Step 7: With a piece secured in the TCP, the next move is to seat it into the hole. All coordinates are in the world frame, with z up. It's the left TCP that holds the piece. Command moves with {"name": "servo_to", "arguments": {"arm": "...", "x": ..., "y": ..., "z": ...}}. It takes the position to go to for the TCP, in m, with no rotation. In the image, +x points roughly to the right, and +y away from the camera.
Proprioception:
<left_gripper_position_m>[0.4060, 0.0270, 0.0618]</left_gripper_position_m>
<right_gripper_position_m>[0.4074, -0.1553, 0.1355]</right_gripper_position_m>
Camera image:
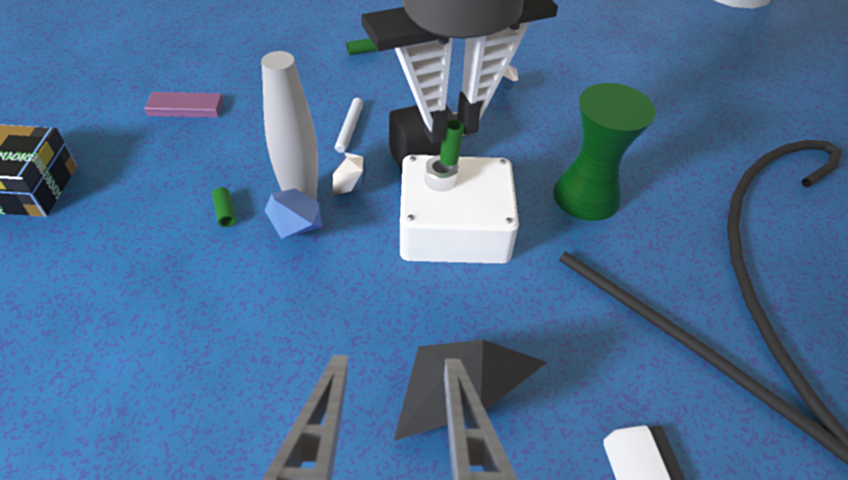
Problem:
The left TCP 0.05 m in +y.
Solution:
{"name": "servo_to", "arguments": {"arm": "left", "x": 0.4060, "y": 0.0770, "z": 0.0618}}
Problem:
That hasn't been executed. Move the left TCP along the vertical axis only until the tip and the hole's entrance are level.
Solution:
{"name": "servo_to", "arguments": {"arm": "left", "x": 0.4060, "y": 0.0270, "z": 0.0586}}
